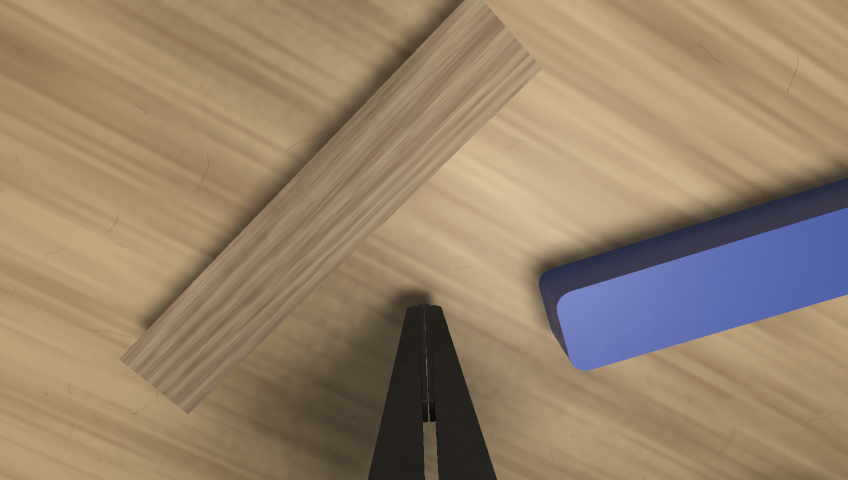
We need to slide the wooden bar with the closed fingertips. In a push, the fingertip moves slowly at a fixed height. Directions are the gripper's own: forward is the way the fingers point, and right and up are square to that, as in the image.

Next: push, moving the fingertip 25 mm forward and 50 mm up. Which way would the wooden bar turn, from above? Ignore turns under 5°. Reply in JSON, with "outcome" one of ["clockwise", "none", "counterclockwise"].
{"outcome": "counterclockwise"}

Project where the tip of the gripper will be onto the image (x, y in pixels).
[413, 99]

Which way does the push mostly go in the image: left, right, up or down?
up

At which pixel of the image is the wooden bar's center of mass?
[322, 217]
